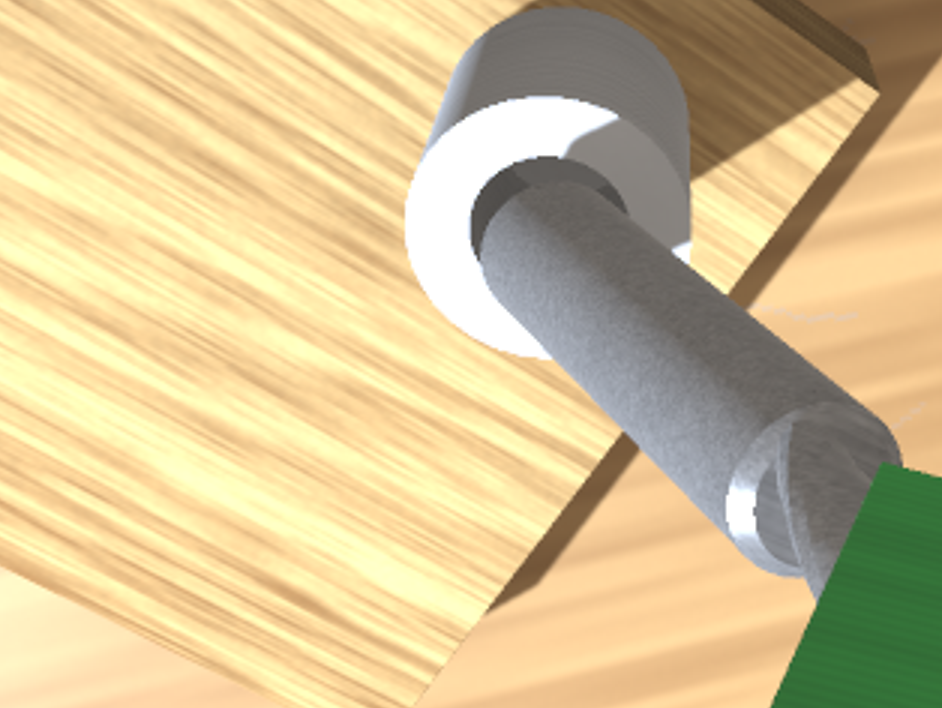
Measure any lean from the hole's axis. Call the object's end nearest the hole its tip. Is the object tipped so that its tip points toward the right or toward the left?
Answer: Its tip points toward the left.
